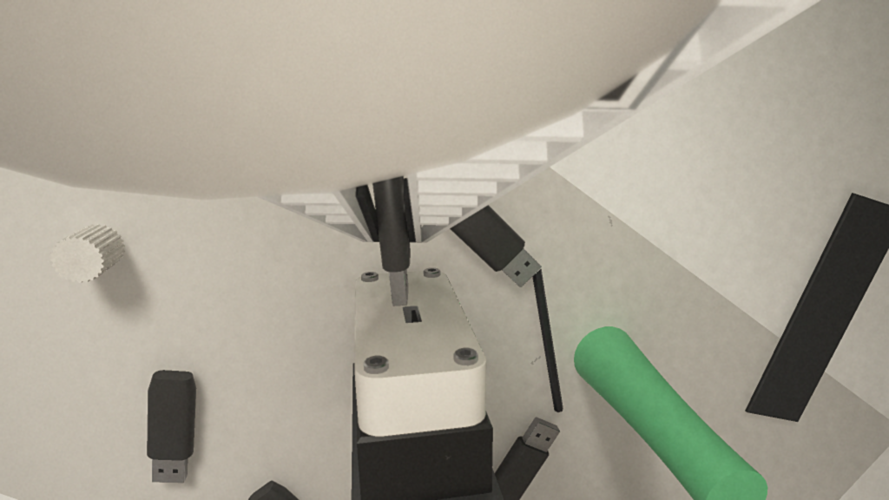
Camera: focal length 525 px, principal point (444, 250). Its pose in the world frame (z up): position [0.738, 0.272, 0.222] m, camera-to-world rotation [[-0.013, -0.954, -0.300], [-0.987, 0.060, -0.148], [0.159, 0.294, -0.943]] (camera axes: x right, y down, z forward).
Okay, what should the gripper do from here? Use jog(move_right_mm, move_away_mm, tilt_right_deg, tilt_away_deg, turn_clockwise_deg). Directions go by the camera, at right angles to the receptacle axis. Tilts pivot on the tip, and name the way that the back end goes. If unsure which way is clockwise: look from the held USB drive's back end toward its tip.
jog(3.2, 0.1, 3, 5, -8)
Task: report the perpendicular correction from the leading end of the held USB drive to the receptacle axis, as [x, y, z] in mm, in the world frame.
[0.0, -3.2, 0.1]
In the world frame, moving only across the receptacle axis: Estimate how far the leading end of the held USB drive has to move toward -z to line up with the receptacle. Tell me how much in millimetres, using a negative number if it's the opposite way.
0
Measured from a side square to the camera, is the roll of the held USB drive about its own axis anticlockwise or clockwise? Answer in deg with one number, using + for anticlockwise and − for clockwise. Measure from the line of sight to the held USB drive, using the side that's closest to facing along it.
-5
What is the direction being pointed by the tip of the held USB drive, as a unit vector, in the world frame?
[-0.99, -0.06, -0.08]
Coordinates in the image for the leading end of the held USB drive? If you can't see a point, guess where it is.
(400, 296)
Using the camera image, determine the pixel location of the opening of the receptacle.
(411, 314)
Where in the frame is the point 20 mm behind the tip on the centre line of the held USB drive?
(394, 236)
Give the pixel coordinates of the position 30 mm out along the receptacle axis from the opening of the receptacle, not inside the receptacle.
(408, 220)
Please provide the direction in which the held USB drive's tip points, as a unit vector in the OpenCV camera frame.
[0.06, 0.92, 0.38]
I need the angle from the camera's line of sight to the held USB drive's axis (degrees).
63
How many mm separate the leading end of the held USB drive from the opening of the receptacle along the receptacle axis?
6 mm
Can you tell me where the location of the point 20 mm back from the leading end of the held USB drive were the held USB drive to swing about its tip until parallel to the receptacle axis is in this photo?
(398, 234)
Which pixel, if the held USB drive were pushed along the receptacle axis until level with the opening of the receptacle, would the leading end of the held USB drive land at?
(401, 314)
